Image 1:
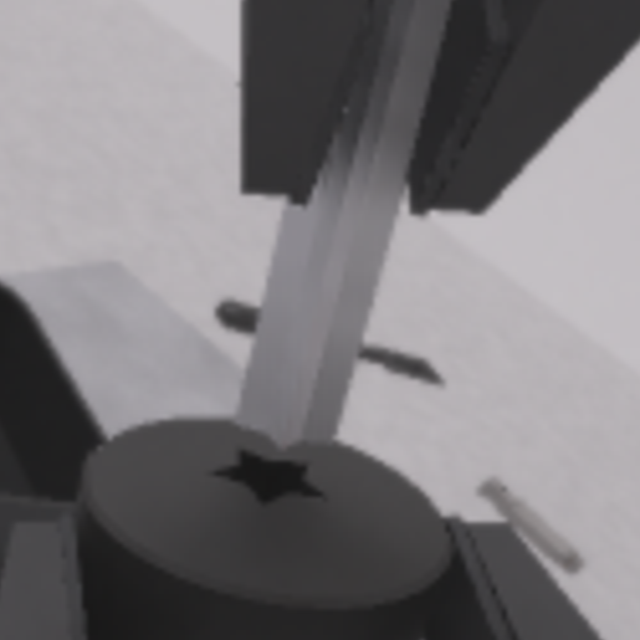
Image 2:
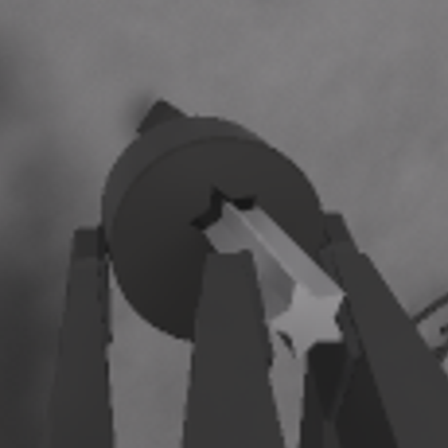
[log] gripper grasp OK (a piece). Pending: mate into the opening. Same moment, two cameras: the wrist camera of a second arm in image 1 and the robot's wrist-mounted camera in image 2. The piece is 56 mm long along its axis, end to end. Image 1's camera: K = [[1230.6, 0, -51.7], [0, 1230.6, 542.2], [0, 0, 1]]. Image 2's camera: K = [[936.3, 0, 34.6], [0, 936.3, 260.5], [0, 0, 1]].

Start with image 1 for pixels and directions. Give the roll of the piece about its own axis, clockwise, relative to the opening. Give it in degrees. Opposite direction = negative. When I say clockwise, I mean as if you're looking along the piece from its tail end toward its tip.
0
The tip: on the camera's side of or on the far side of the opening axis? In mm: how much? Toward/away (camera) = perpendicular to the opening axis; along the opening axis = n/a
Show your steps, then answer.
Image 1: tip at (284, 427), opening at (269, 476)
Image 2: tip at (235, 228), opening at (226, 220)
Let g be the gap along the axis, d the offset away from image 1's camera, and s the offset to the right in image 1
s ≈ 0.4 mm
In image 1 it looks 6.7 mm out along the axis: 0.89 g + 0.45 d = 6.7
In image 2 it looks 0.4 mm across the axis (right is positive): 0.8 d + 0.59 s = 0.4
Solving: g = 7.4 mm, d = 0.2 mm
So: far side, 0.2 mm
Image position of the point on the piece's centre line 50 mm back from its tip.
(386, 25)
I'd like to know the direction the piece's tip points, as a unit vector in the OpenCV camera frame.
[-0.08, 0.84, 0.53]
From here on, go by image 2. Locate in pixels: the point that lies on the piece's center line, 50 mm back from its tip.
(298, 307)
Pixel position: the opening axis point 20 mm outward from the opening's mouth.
(245, 244)
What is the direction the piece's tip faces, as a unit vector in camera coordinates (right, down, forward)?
[0.00, -0.29, 0.96]
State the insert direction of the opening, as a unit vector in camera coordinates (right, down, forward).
[0.00, -0.29, 0.96]
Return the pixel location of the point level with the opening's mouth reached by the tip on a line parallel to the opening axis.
(228, 219)
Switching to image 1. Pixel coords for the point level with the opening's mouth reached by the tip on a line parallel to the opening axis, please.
(272, 476)
